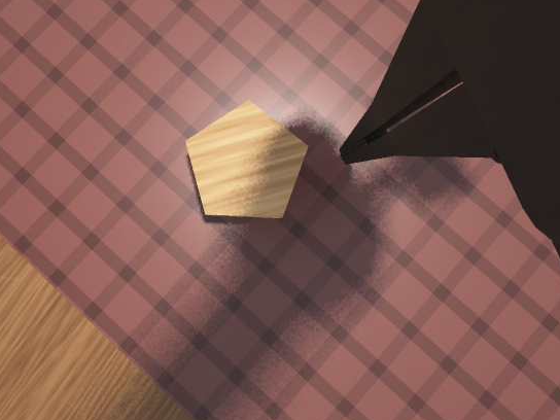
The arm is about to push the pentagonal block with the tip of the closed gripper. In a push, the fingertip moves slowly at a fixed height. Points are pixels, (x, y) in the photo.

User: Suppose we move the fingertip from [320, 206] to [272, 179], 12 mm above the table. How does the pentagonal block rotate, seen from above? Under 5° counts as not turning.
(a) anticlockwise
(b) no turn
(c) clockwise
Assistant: b
